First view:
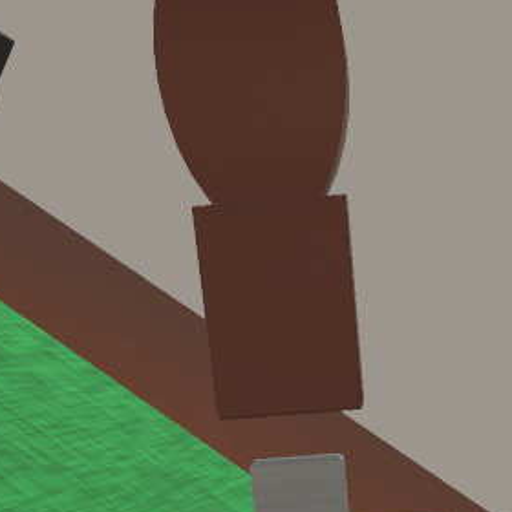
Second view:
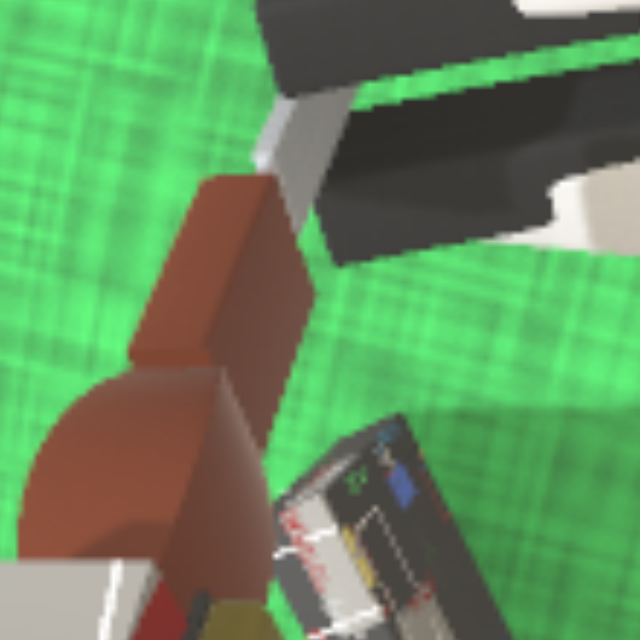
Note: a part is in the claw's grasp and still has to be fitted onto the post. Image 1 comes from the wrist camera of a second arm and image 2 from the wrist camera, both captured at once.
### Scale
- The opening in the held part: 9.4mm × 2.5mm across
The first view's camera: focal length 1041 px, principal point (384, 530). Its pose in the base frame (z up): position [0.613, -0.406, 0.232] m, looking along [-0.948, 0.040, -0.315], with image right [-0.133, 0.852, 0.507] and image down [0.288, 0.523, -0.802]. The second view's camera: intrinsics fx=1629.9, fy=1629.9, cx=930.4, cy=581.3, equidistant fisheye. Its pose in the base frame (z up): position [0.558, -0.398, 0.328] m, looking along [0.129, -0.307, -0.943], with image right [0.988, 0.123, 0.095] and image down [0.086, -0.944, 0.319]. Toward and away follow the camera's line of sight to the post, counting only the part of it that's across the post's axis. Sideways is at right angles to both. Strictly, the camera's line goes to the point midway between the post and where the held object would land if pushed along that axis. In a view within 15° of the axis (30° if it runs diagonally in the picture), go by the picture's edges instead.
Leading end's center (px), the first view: (292, 409)
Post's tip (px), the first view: (296, 457)
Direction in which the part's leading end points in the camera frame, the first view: [0.08, 0.96, 0.28]
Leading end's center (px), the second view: (261, 236)
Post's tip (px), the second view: (275, 199)
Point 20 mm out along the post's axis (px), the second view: (202, 386)
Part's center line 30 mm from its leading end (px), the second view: (146, 550)
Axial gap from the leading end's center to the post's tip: 4.5 mm
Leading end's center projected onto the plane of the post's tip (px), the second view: (276, 198)
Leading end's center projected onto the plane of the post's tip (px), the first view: (297, 457)
